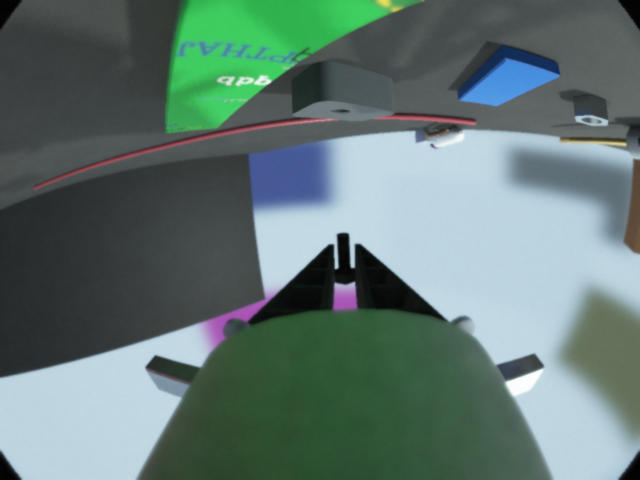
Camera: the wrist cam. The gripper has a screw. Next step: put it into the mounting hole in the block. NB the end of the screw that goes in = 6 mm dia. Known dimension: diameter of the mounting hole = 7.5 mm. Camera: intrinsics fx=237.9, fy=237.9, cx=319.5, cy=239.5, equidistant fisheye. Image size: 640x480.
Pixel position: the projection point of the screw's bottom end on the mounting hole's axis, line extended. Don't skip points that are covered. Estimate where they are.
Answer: (343, 236)

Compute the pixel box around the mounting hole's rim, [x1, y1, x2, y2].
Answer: [330, 109, 349, 113]

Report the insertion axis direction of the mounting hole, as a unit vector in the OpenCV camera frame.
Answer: [-0.04, -0.95, -0.31]

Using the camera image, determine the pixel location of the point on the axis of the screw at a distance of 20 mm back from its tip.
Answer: (344, 276)

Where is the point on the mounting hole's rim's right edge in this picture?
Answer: (349, 111)

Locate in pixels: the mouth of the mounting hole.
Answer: (339, 111)

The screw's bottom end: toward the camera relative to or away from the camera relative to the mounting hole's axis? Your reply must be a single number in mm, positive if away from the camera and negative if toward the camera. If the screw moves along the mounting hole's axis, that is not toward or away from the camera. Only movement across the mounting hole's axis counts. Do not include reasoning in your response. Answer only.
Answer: 2.7

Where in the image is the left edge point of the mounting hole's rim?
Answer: (330, 112)

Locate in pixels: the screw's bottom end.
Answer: (342, 234)

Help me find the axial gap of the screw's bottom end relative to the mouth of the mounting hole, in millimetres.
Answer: 51.2 mm

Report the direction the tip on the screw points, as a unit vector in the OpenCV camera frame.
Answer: [-0.08, -0.96, -0.29]

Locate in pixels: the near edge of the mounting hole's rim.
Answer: (339, 109)
